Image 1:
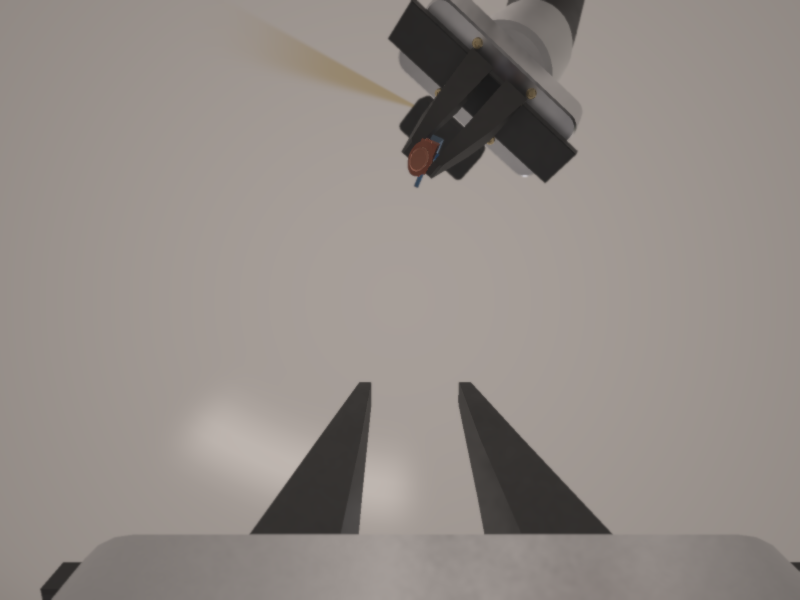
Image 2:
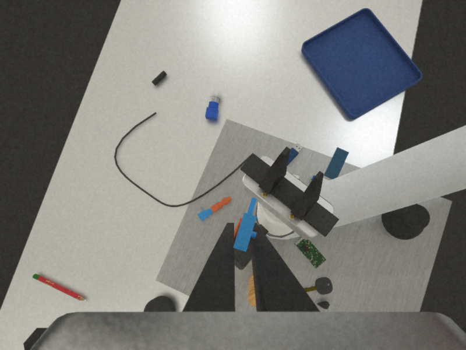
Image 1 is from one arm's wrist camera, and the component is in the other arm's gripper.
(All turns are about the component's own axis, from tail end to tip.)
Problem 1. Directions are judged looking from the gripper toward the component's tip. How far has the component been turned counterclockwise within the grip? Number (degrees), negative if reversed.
-18
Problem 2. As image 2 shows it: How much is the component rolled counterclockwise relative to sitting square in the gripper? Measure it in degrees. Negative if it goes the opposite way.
-18
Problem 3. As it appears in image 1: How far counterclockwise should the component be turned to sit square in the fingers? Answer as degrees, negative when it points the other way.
-18
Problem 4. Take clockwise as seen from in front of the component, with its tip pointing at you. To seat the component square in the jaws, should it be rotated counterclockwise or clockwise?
clockwise
